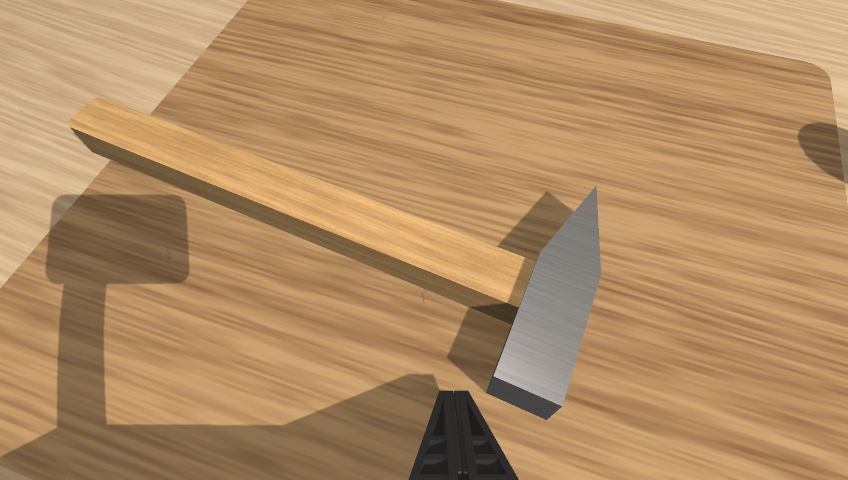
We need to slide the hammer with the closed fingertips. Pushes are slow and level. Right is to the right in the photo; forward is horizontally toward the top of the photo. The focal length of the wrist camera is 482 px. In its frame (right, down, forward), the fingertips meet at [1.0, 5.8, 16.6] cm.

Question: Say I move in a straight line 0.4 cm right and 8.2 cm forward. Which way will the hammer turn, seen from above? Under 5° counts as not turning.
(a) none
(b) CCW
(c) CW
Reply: c
